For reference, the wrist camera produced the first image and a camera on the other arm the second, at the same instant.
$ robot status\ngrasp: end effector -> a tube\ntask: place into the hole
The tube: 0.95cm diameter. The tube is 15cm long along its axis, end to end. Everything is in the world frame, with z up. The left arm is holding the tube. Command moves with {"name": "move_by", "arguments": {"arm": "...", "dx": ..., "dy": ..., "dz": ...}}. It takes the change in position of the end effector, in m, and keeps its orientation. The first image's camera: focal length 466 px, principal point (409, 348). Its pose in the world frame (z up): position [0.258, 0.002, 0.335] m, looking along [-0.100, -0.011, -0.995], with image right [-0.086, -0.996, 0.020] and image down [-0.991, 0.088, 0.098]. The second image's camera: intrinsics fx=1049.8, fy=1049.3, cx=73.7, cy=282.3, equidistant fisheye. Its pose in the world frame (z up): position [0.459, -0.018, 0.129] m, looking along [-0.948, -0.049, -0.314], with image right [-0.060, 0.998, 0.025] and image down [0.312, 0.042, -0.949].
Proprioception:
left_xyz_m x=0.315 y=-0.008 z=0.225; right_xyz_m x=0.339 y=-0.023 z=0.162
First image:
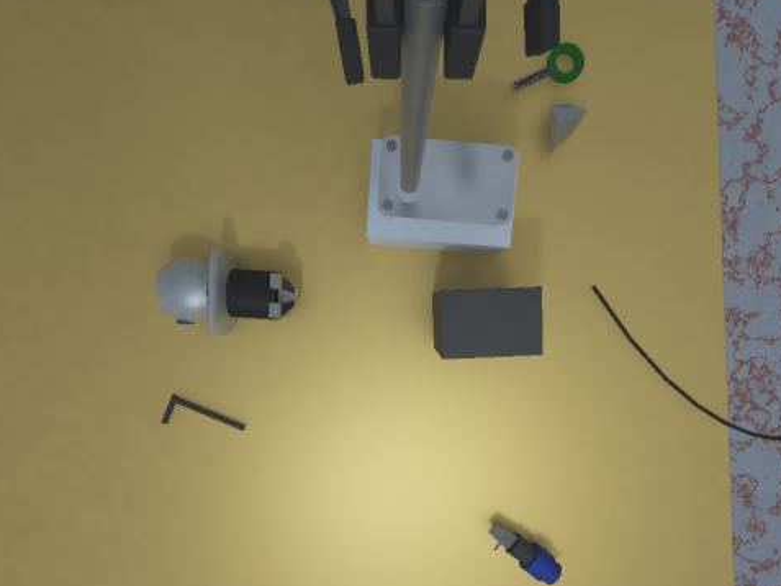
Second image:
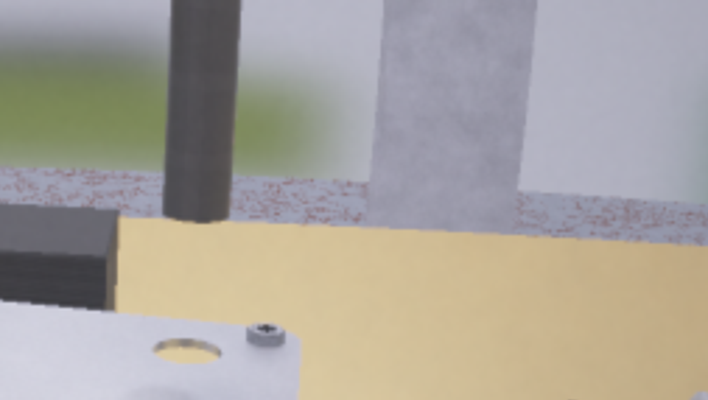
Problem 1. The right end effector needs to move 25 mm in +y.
{"name": "move_by", "arguments": {"arm": "right", "dx": 0.000, "dy": 0.025, "dz": 0.000}}
